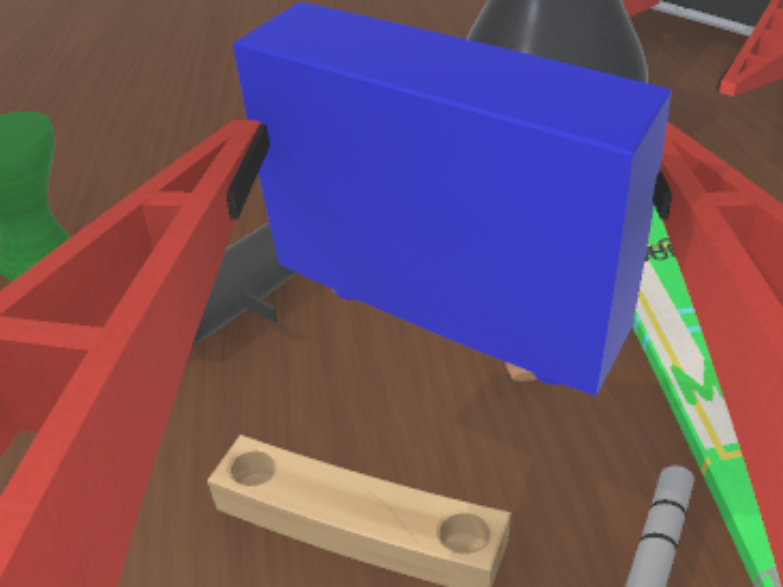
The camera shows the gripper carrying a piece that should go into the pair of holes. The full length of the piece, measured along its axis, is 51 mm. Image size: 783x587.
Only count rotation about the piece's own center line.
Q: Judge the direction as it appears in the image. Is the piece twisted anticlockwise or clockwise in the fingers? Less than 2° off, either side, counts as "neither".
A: Clockwise
